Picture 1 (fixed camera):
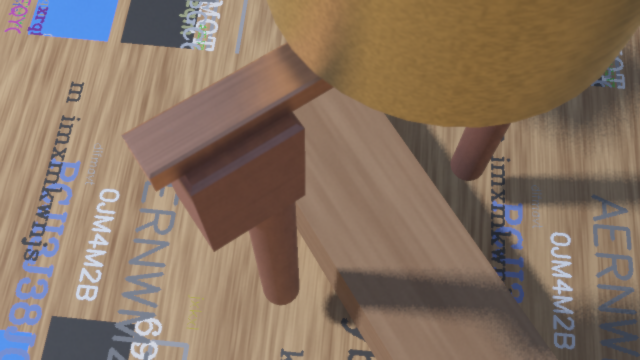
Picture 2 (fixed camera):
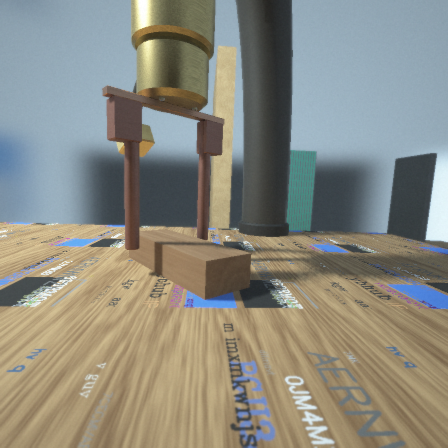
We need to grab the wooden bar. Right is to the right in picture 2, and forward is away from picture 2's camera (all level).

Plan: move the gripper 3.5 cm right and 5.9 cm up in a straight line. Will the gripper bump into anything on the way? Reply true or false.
false
